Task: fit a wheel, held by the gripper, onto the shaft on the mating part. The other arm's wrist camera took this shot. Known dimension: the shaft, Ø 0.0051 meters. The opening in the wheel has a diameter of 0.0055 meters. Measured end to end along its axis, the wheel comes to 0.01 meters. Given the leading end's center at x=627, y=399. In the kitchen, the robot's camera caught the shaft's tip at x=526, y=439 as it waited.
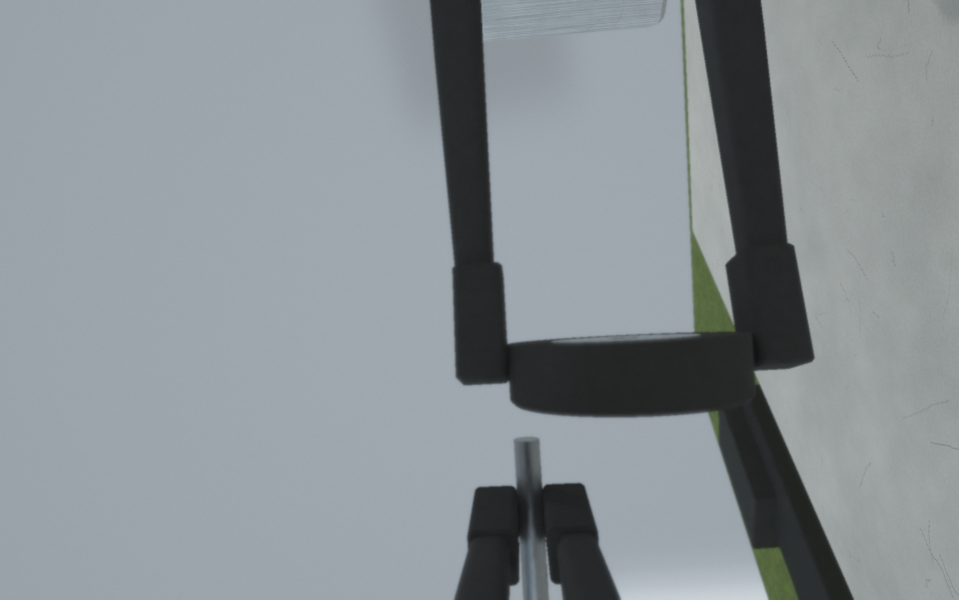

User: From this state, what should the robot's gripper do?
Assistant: Move the wheel 18.5 mm left and 15.8 mm farther from the camera. Then push it straight on.
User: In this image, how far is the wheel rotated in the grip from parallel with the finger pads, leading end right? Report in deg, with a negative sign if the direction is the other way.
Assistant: 0
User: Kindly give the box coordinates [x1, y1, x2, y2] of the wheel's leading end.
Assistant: [511, 385, 756, 418]
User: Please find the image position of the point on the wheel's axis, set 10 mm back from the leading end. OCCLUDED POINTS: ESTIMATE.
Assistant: x=623, y=339
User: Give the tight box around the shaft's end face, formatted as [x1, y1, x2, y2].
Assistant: [513, 436, 539, 441]
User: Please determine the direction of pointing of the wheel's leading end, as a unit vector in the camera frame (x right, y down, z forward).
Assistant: [0.05, 1.00, -0.04]
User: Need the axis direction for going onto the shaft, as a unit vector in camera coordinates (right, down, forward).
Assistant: [0.06, 1.00, -0.04]
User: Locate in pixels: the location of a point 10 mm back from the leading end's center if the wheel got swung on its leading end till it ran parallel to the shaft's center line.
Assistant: x=623, y=339
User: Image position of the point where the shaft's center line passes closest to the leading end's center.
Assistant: x=523, y=392
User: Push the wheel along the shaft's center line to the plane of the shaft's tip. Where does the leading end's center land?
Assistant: x=631, y=454
